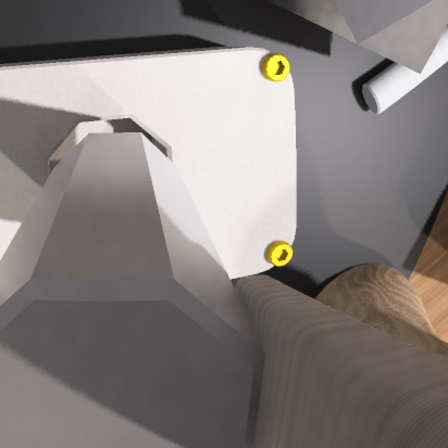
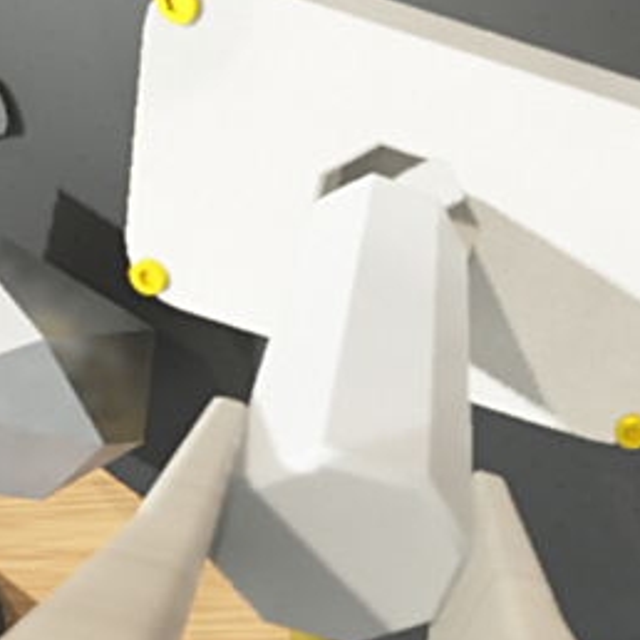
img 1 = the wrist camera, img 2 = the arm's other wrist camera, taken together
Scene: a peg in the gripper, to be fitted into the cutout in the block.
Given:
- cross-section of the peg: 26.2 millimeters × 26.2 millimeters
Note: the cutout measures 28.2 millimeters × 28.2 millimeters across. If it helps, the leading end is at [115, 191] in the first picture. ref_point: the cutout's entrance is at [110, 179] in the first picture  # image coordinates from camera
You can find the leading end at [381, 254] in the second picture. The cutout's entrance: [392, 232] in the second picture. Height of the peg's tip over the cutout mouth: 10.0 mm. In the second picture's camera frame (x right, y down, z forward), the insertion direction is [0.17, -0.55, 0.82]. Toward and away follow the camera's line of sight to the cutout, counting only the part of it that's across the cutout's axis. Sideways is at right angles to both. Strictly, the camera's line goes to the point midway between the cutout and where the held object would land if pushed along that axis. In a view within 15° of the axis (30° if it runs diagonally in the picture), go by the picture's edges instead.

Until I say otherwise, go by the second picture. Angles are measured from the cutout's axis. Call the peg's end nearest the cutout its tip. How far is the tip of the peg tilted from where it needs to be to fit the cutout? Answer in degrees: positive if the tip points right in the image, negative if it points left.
-8°

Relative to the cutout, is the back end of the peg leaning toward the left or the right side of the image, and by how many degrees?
Toward the right side, 8 degrees
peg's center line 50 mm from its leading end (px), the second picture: [356, 431]
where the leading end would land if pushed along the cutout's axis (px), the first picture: [110, 179]
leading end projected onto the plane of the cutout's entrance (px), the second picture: [392, 233]
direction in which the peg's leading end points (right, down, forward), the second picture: [0.04, -0.60, 0.80]
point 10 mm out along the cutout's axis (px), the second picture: [381, 254]
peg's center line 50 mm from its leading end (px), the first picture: [110, 299]
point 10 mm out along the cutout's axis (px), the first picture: [116, 191]

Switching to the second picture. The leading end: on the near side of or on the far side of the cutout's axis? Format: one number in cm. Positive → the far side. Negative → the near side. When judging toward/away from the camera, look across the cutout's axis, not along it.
0.00

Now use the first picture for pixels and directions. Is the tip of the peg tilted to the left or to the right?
The tip is tilted to the right.

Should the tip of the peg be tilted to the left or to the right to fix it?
The tip should be tilted to the left.
